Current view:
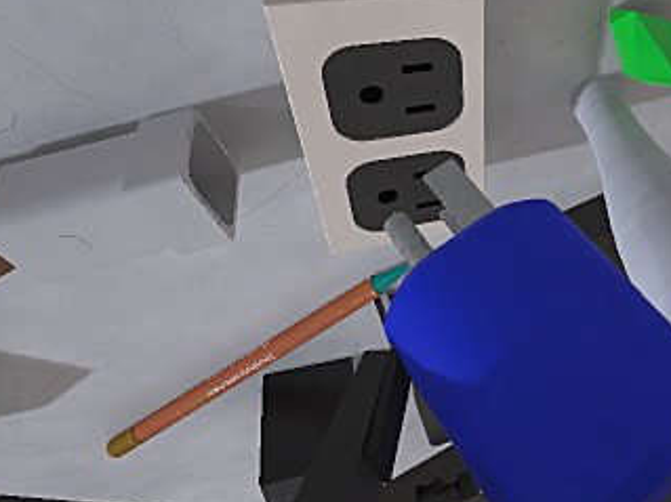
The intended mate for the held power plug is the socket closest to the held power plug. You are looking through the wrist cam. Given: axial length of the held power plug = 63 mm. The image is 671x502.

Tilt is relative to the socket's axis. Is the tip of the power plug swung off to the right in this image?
No.
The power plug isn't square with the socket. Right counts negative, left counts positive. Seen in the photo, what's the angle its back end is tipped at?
-21°
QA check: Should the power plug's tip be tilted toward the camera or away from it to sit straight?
The tip should be tilted 2° away from the camera.
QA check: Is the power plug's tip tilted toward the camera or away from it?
The tip is tilted 2° toward the camera.
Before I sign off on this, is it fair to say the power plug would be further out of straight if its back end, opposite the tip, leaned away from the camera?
Yes
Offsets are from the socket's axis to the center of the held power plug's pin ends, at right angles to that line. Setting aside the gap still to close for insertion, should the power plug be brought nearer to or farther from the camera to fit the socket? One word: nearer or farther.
farther
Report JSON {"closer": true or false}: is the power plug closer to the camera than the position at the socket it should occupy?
{"closer": true}
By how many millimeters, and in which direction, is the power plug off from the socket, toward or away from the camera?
4.8 mm toward the camera
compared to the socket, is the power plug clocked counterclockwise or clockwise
counterclockwise
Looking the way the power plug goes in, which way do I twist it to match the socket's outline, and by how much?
Clockwise, 12°
